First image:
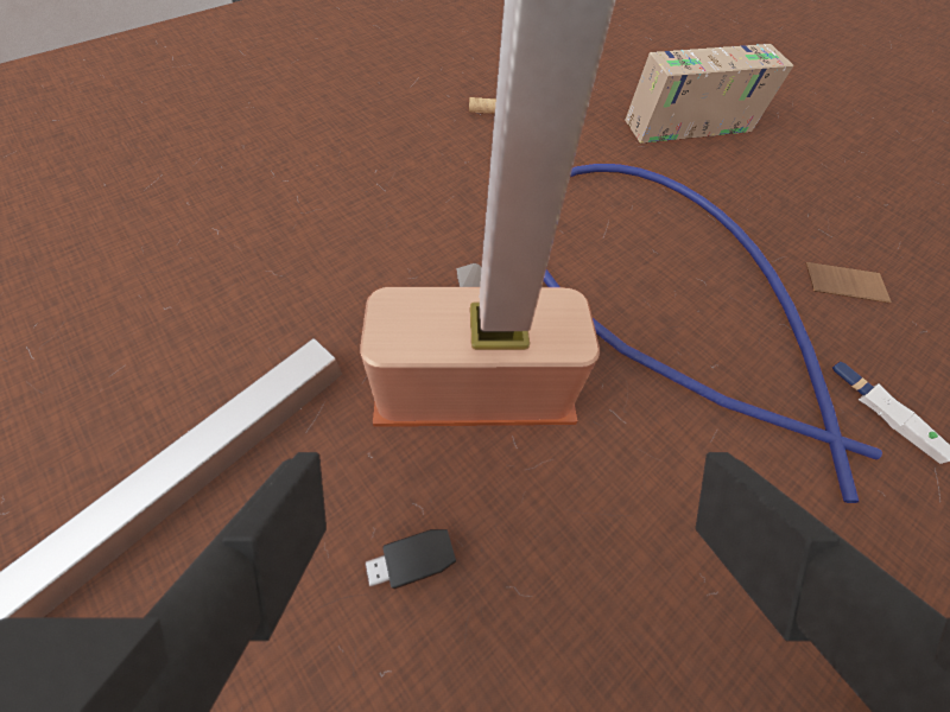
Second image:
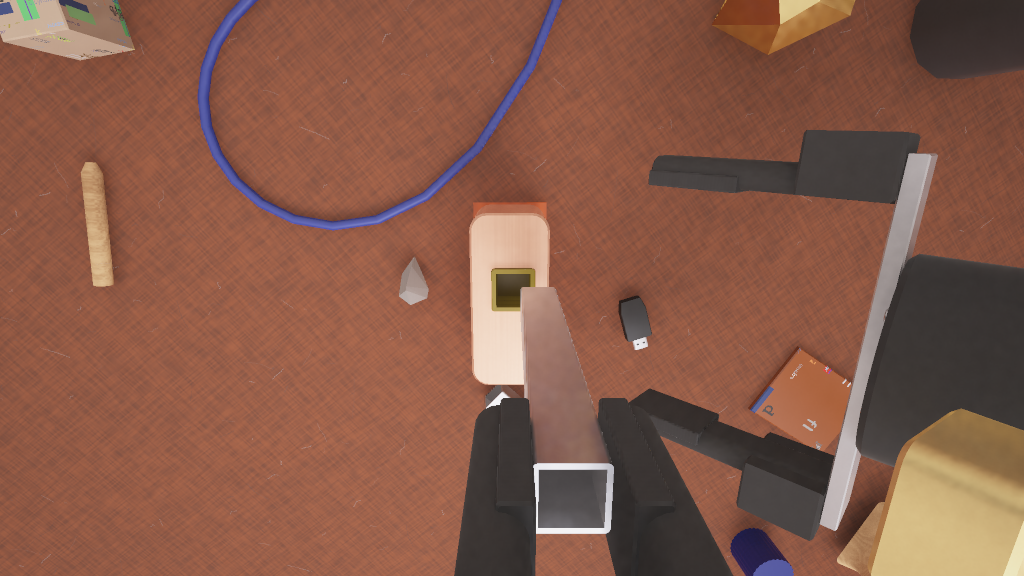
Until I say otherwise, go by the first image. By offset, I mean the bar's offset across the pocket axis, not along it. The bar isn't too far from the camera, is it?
No, it isn't.

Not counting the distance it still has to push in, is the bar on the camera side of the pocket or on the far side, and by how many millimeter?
On the camera side, 10.6 mm.
